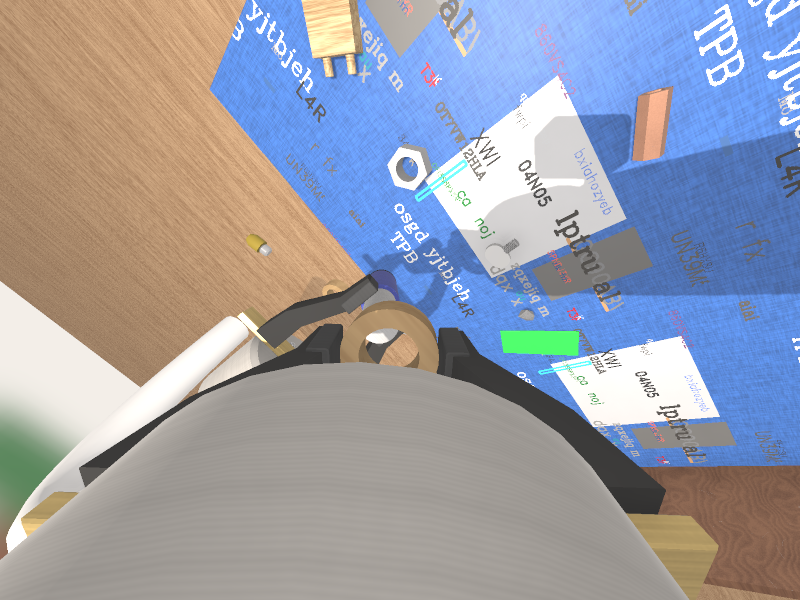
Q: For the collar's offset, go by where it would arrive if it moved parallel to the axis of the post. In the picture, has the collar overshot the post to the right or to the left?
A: It has overshot to the right.

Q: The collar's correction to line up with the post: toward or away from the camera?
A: Away

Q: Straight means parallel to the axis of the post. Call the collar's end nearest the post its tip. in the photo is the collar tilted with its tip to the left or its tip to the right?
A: right
